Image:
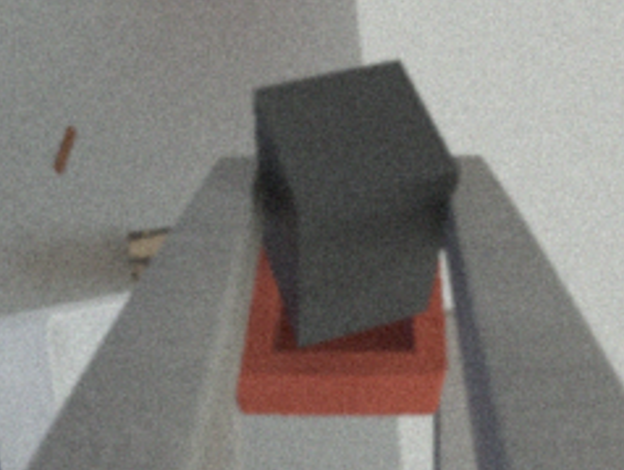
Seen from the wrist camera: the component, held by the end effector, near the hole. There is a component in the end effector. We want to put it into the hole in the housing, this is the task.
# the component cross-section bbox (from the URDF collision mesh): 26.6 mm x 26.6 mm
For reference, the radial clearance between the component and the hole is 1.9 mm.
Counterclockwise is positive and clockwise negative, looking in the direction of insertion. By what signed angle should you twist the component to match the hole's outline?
-19°

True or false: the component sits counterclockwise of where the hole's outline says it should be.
True.

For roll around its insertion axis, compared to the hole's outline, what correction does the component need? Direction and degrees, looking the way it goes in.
Clockwise 19°

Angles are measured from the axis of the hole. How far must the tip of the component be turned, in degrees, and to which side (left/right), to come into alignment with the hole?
2 degrees, right

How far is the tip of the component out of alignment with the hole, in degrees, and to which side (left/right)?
2 degrees, left

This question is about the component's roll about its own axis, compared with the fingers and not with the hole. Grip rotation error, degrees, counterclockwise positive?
+19°

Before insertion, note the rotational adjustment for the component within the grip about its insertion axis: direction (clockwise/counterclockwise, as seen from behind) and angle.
Clockwise, 19°

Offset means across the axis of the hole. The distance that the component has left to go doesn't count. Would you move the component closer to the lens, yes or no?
No

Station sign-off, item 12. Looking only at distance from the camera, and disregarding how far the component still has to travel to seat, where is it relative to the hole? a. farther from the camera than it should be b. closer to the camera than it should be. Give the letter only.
b

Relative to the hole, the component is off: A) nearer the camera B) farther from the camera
A
